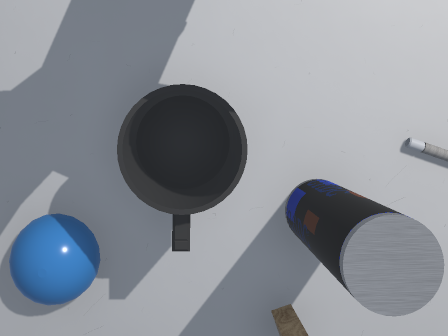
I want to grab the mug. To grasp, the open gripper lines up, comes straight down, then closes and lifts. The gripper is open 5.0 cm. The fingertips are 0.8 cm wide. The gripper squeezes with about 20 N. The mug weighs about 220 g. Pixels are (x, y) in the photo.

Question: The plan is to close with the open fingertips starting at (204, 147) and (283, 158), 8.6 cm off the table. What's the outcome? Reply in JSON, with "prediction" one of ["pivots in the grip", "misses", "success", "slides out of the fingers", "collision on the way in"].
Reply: {"prediction": "misses"}
